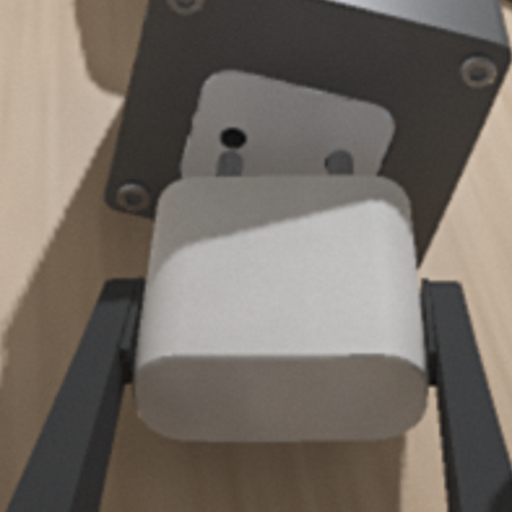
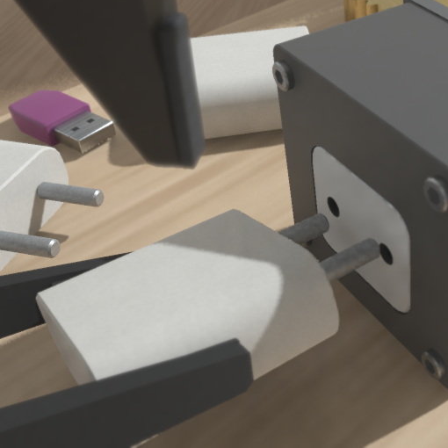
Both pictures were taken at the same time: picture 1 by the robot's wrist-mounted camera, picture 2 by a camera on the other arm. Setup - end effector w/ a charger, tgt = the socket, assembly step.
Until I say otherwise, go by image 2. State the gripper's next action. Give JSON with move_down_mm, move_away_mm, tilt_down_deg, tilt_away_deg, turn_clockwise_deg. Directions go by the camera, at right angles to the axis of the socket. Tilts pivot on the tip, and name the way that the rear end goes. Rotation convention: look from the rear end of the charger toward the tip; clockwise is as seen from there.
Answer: {"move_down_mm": 0.1, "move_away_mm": 0.1, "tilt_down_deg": 0, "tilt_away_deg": 1, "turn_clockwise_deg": 16}
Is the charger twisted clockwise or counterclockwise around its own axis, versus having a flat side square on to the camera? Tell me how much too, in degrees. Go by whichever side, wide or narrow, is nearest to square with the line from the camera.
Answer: 28.9 degrees clockwise
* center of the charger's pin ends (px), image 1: (285, 158)
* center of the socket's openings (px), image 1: (285, 151)
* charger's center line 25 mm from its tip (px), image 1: (283, 254)
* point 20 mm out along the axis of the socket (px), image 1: (281, 225)
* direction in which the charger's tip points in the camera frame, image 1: [-0.02, -0.52, 0.85]
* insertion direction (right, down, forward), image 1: [0.00, -0.52, 0.85]
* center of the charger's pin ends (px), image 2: (348, 233)
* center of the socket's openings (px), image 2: (358, 229)
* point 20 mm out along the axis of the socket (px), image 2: (273, 270)
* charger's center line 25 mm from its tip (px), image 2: (240, 287)
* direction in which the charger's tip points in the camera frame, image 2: [0.77, -0.39, 0.51]
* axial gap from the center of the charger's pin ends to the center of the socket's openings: 2 mm
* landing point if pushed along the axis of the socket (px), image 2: (358, 228)
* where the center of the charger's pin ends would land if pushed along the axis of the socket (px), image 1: (285, 150)
